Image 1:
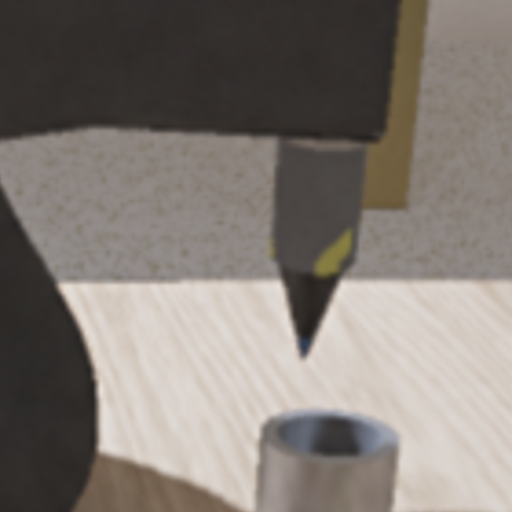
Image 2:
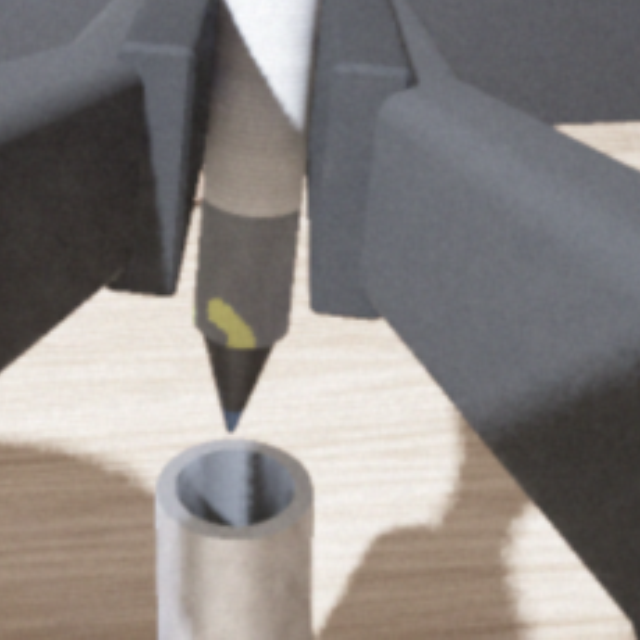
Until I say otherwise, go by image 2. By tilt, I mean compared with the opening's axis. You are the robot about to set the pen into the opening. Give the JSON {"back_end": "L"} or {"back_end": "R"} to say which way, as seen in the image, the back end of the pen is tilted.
{"back_end": "R"}
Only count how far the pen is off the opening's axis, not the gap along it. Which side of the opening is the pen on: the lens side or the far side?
the lens side
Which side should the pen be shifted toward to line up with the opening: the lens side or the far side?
the far side
